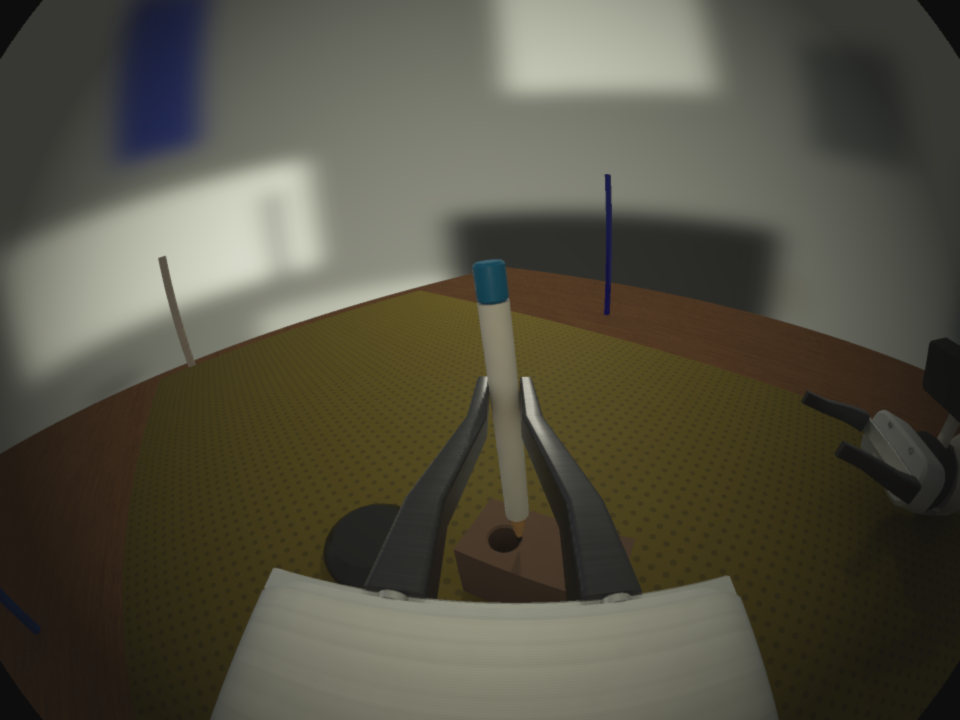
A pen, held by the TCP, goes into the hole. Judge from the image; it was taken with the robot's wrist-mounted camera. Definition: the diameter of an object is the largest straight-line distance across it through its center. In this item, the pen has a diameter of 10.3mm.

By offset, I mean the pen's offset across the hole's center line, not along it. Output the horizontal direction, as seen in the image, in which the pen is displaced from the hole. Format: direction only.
right
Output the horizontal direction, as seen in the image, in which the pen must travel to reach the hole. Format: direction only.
left
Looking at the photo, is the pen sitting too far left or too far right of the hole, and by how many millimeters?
Too far right, 8 mm
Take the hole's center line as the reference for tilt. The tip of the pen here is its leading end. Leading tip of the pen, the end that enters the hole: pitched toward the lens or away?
Toward the lens
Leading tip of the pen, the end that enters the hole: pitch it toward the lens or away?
Away
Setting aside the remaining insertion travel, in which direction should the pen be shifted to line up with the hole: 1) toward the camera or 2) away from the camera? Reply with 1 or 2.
2
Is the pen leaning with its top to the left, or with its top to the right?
Top to the left
